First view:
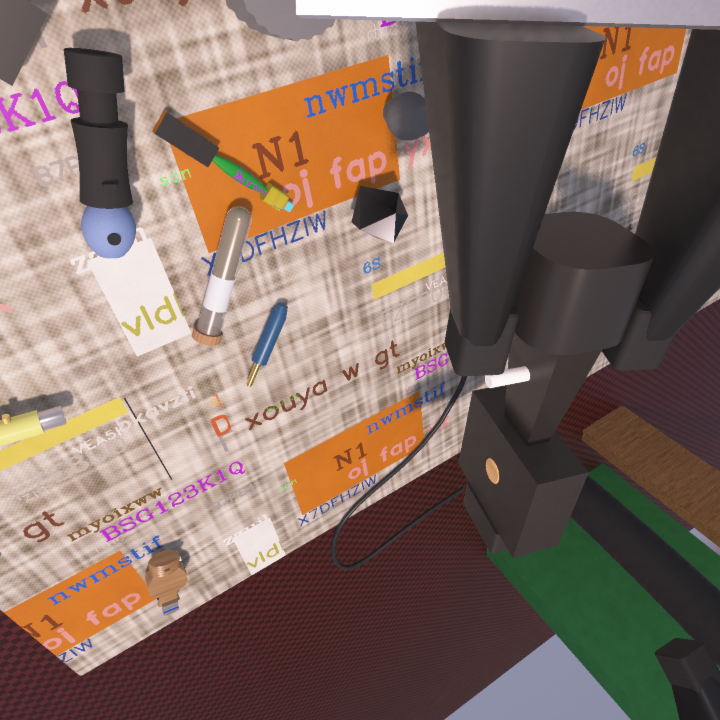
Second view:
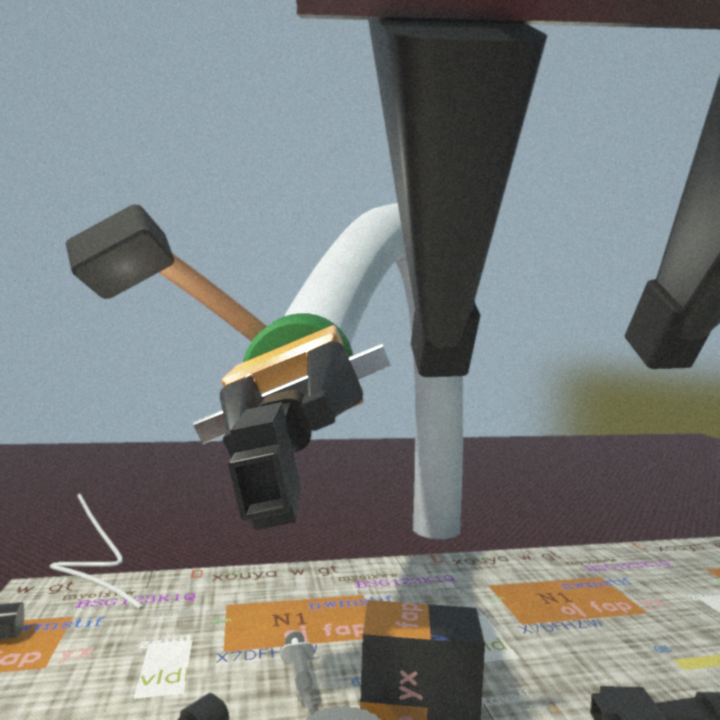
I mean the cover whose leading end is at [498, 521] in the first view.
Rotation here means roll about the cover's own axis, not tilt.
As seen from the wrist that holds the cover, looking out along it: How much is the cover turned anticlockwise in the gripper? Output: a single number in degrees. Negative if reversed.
11
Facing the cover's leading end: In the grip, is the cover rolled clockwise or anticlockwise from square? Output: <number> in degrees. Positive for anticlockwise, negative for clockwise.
-11
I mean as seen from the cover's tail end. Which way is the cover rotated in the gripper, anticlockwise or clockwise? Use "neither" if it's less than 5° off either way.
Anticlockwise
